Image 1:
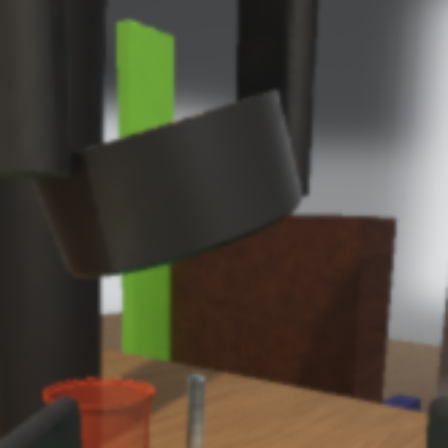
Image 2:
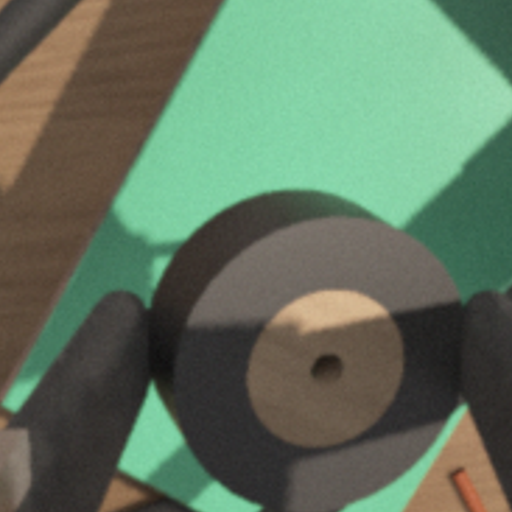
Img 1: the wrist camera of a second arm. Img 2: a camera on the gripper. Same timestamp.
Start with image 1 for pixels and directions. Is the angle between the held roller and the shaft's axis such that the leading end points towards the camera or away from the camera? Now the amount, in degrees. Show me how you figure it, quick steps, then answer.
If it were straight, the held roller would be seen about 89° from end-on
It's seen about 81° from end-on
Its tail end leans 89 - 81 = 8° towards the camera, so its leading end points away from the camera
=> 8° away
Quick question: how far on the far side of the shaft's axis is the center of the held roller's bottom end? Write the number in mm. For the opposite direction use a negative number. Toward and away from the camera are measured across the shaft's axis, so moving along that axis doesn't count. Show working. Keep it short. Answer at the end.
Image 1: leading end at (186,235), shaft at (195,375)
Image 2: leading end at (284,327), shaft at (262,300)
Let g be the gap along the axis, d the offset away from image 1's camera, and s the offset to the right in image 1
s ≈ -1.8 mm
In image 1 it looks 22.8 mm out along the axis: 0.97 g + 0.22 d = 22.8
In image 2 it looks 3.1 mm out along the axis: 0.22 g + 0.83 d - 0.52 s = 3.1
Solving: g = 24.4 mm, d = -3.9 mm
=> -3.9
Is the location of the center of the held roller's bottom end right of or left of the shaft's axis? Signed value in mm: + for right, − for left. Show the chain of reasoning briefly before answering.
Leading end at (186,235), shaft at (195,375)
Gap along the axis ≈ 24.2 mm
Pushed straight on, it lands at (185,380)
Its miss has a component of 10.3 px left
Scale that way ≈ 5.73 px/mm
Offset = 10.3 / 5.73 = 1.8 mm
=> -1.8
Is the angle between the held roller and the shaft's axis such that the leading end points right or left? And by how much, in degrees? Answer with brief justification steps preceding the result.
Leading end at (186,235)
10 mm back along its center line: (166,173)
If it were straight, that would be at (186,170)
The difference has a component of 20.0 px left
At about 6.36 px/mm, that's 20.0 / 6.36 = 3.1 mm
Its tail end leans asin(3.1 / 10) = 18° that way, so its leading end points right
=> 18° right
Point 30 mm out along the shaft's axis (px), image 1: (197,199)
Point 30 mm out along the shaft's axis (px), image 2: (254,350)
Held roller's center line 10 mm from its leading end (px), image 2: (309,351)
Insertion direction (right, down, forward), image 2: [0.00, -0.20, 0.98]
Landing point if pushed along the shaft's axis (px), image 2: (287,289)
